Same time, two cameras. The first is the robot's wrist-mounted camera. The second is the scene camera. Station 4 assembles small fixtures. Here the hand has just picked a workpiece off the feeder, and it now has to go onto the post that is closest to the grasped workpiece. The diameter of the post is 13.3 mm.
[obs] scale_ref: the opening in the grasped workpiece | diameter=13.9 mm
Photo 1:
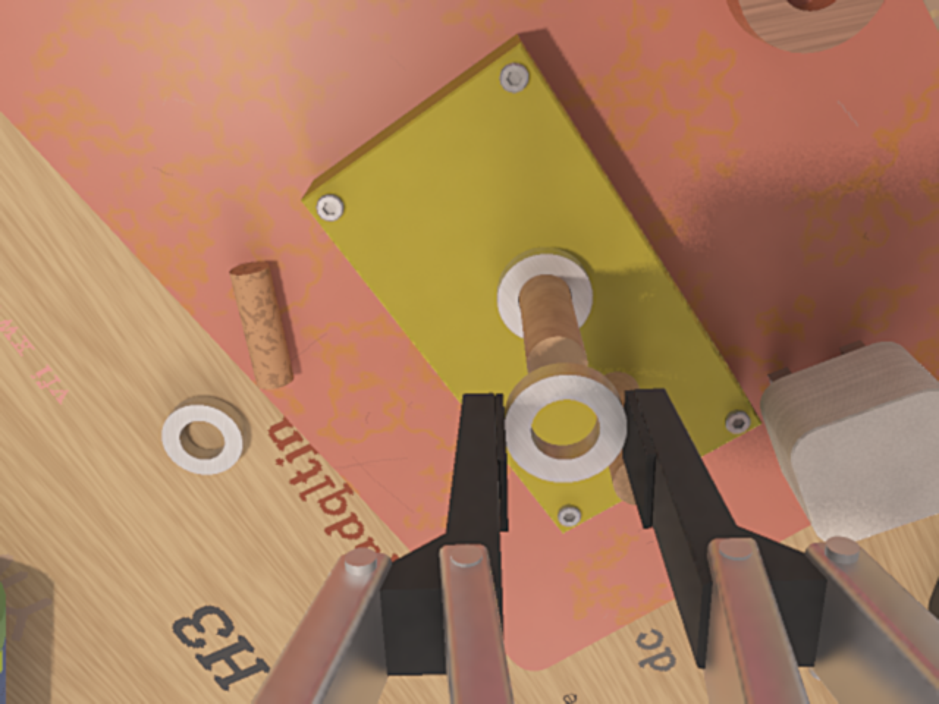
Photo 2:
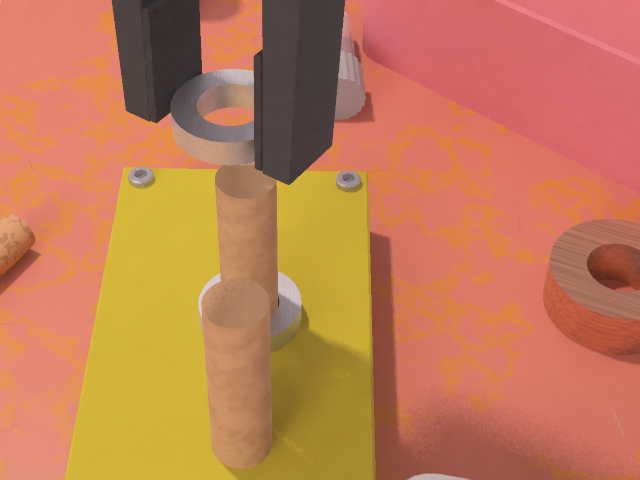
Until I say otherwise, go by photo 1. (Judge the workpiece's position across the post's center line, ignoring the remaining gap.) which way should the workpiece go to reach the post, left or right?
right
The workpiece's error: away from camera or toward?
Away from the camera.
